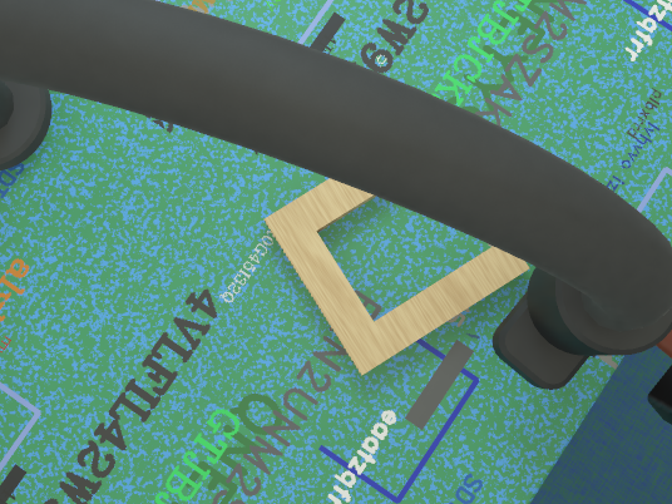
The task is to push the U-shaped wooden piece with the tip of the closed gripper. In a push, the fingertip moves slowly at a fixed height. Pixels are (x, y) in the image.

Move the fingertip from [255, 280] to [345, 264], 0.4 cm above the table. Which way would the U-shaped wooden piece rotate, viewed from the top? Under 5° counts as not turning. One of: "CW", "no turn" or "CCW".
no turn

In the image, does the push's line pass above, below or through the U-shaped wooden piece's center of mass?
Through it

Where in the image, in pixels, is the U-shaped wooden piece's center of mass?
[381, 253]

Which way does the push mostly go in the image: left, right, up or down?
right
